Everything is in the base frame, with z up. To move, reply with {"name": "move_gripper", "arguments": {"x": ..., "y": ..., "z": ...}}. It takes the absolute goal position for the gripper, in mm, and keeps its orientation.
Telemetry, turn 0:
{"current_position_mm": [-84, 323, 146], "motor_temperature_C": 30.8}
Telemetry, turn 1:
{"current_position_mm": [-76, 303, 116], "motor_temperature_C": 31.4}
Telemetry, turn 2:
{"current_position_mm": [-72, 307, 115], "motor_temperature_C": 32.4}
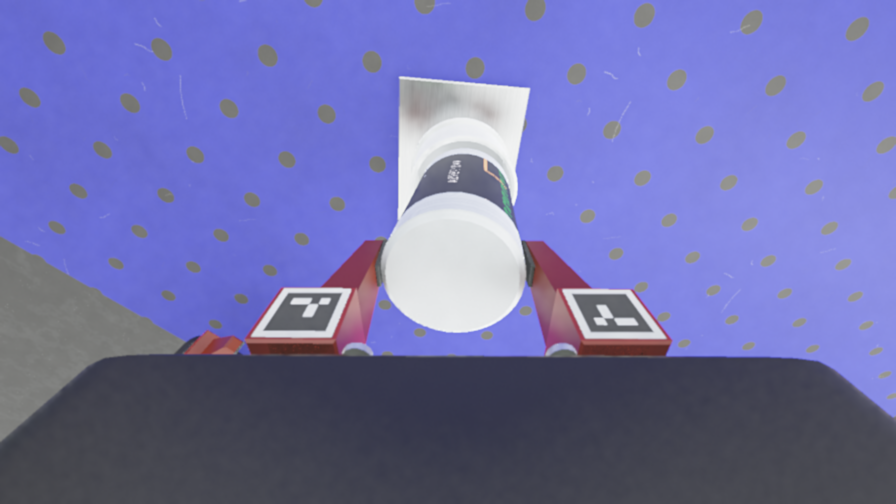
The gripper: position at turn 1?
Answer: [-76, 303, 116]
